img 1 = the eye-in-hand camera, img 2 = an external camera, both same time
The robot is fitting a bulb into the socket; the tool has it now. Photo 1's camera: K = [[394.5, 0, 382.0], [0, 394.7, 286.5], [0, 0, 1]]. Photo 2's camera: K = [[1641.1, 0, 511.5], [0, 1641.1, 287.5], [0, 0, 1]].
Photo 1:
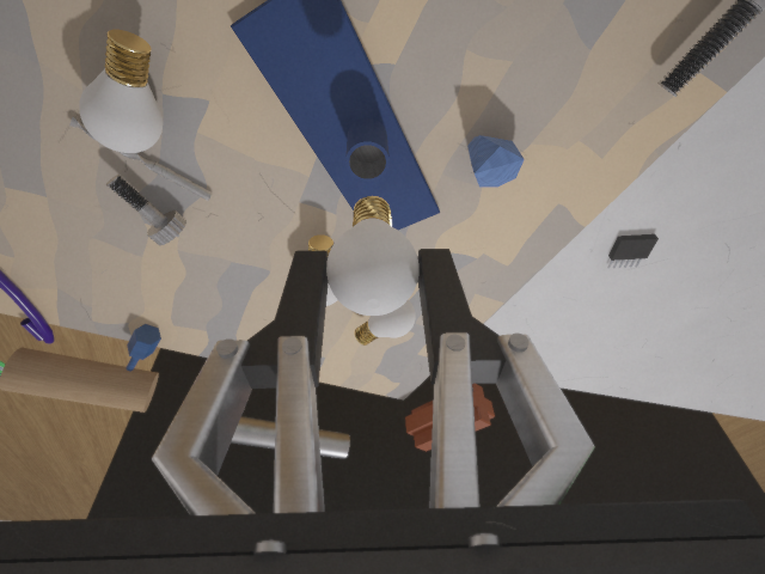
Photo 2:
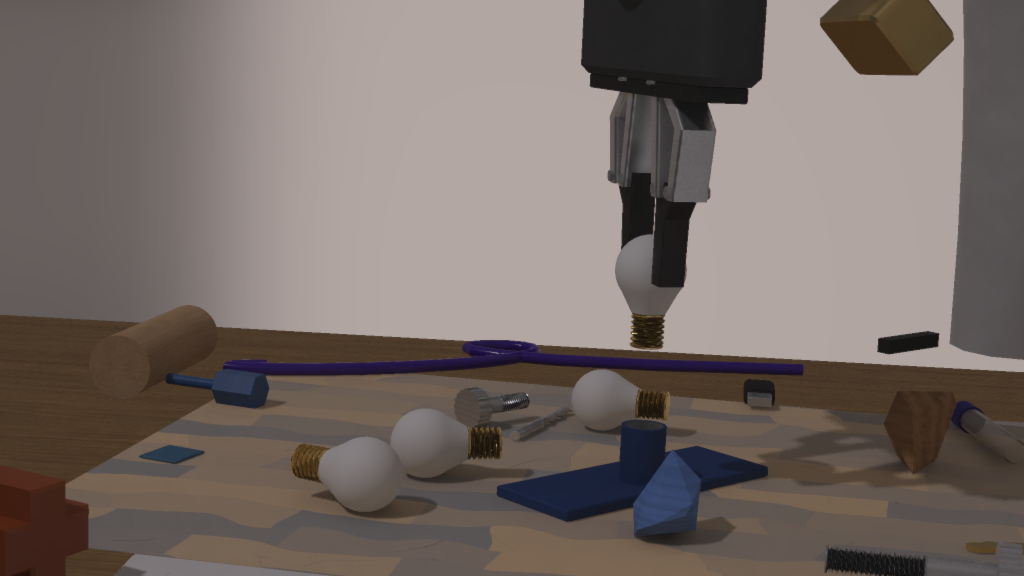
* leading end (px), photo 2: (646, 346)
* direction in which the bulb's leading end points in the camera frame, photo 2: [-0.04, 0.99, 0.15]
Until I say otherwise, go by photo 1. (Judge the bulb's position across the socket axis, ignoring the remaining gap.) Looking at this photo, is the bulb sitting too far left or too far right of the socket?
It's sitting too far right.
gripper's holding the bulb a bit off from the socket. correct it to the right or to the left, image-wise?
to the left
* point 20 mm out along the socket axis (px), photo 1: (368, 188)
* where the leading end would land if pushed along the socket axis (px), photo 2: (641, 426)
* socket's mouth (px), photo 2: (644, 425)
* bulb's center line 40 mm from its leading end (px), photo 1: (373, 290)
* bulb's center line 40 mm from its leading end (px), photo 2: (652, 248)
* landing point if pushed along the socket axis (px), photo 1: (370, 165)
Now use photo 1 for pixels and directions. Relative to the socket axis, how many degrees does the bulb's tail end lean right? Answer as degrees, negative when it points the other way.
0
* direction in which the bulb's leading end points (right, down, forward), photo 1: [-0.03, -0.72, 0.70]
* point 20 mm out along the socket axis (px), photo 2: (646, 377)
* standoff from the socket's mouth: 32.8 mm
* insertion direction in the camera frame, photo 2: [-0.04, 0.99, 0.16]
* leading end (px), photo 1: (371, 211)
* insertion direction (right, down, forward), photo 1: [-0.03, -0.72, 0.69]
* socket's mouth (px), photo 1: (367, 162)
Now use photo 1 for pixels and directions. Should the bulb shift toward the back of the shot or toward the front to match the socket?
Toward the front
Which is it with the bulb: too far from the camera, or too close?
Too far from the camera, 1.4 mm.
